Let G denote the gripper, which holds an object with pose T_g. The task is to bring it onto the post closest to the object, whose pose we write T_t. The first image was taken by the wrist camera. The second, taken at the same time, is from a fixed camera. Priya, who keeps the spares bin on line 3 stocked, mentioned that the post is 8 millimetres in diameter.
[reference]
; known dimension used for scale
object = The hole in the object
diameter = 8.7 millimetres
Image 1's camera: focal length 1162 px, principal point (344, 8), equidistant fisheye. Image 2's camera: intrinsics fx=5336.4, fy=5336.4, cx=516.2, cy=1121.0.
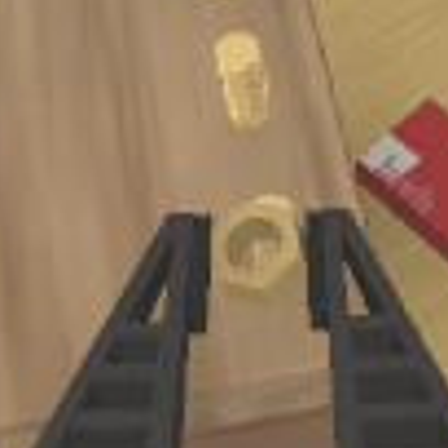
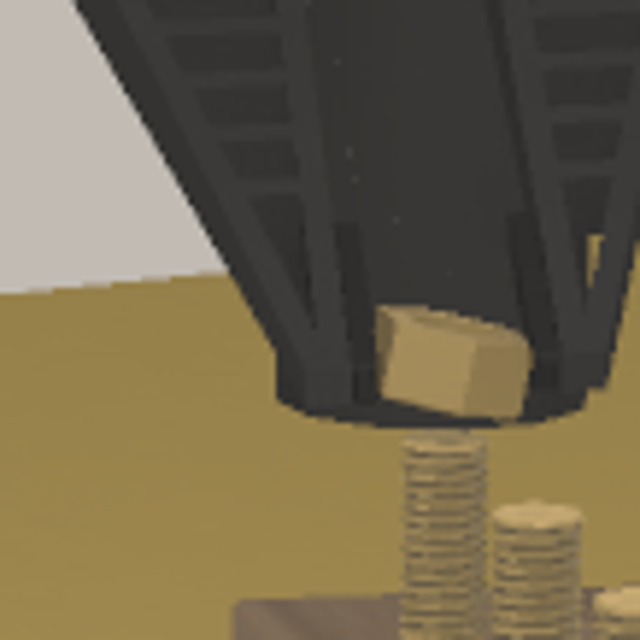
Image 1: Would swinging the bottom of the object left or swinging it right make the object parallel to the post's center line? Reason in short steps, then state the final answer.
Bottom at (267, 264)
10 mm back along its center line: (246, 234)
If it were straight, that would be at (259, 232)
The difference has a component of 13.4 px left
At about 7.13 px/mm, that's 13.4 / 7.13 = 1.9 mm
Its top leans asin(1.9 / 10) = 11° that way, so its bottom points right
Answer: Left
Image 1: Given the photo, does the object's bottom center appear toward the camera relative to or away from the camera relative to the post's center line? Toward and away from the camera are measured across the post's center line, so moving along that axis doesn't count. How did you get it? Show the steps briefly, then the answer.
Image 1: bottom at (267, 264), post at (269, 215)
Image 2: bottom at (441, 400), post at (445, 437)
Let g be the gap along the axis, d the offset away from image 1's camera, and s the offset to the right in image 1
s ≈ -1.9 mm
In image 1 it looks -7.0 mm out along the axis: 0.5 g + 0.87 d + 0.01 s = -7.0
In image 2 it looks 3.2 mm out along the axis: 0.98 g - 0.18 d - 0.05 s = 3.2
Solving: g = 1.5 mm, d = -8.9 mm
Answer: Toward
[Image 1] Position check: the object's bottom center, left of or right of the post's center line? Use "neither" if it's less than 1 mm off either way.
Left
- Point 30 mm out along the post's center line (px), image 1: (245, 102)
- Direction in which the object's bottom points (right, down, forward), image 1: [0.24, 0.60, 0.76]
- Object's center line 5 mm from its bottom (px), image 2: (452, 345)
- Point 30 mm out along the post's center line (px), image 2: (450, 92)
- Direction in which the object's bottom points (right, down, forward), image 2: [-0.21, 0.94, 0.28]
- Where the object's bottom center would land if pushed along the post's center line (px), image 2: (440, 417)
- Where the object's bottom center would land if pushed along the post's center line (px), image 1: (268, 269)
